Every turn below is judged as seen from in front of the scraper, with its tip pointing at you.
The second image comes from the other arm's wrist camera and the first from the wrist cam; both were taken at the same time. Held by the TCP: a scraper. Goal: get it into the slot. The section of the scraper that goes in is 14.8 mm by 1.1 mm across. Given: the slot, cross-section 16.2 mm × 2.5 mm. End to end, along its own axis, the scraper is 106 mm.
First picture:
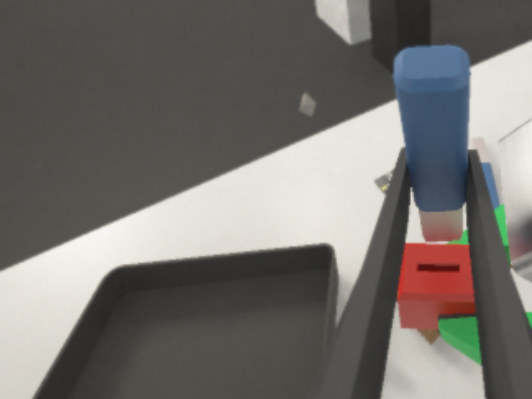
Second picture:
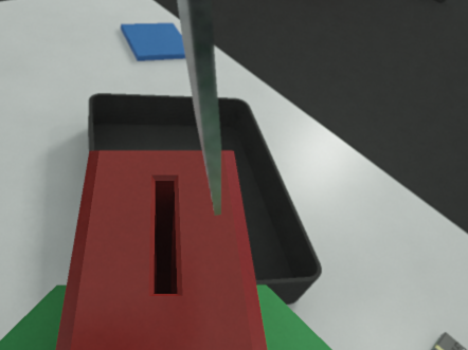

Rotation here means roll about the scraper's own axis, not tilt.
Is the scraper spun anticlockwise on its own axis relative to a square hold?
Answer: no
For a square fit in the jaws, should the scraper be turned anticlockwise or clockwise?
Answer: anticlockwise
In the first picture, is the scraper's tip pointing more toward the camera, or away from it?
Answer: away
